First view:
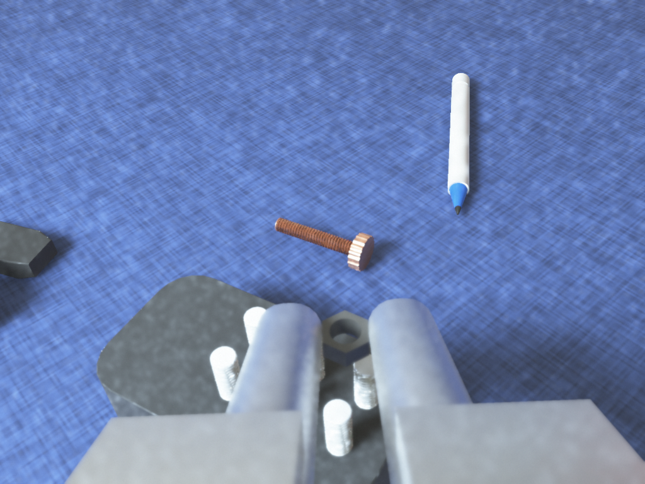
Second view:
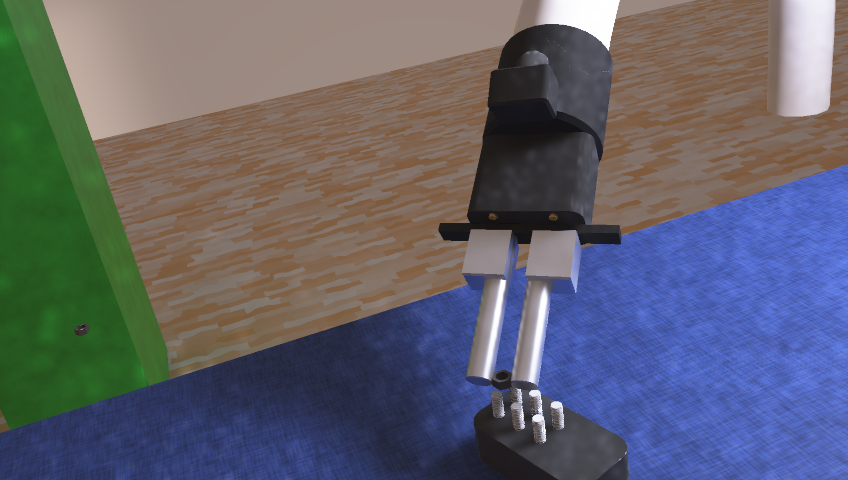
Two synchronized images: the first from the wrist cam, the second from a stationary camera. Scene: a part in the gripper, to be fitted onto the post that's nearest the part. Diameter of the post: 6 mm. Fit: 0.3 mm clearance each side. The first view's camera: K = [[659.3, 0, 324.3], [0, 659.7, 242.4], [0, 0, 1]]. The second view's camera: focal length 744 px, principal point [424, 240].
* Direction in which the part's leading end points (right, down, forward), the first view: [0.03, 0.71, 0.70]
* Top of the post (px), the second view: [496, 394]
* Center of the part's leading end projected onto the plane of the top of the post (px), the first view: [346, 364]
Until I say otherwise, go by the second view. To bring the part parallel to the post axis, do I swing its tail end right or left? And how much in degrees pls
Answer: Right, 1°
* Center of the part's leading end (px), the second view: [503, 384]
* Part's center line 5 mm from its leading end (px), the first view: [345, 331]
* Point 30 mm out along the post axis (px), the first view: [366, 270]
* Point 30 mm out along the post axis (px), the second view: [489, 345]
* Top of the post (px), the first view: [366, 364]
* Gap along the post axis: 6.8 mm
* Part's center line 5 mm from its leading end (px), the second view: [501, 376]
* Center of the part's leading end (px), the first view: [345, 345]
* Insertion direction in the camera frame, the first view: [0.05, 0.72, 0.69]
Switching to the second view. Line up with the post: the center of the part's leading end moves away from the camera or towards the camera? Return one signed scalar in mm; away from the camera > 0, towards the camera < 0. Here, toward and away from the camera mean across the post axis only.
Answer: +1.6
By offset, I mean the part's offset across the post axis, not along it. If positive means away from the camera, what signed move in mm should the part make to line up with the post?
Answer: +1.6 mm
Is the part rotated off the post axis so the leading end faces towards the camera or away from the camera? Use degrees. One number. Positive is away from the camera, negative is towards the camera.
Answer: -1
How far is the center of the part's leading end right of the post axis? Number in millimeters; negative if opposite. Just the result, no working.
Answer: +4.2
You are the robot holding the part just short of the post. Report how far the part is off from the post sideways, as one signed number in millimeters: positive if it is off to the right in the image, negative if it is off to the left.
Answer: +4.2 mm
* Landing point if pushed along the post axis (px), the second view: [504, 394]
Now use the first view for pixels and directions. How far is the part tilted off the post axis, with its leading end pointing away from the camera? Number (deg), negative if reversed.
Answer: 0
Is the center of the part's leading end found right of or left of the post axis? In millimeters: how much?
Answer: Left, 4.5 mm
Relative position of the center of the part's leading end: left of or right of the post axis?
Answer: Left
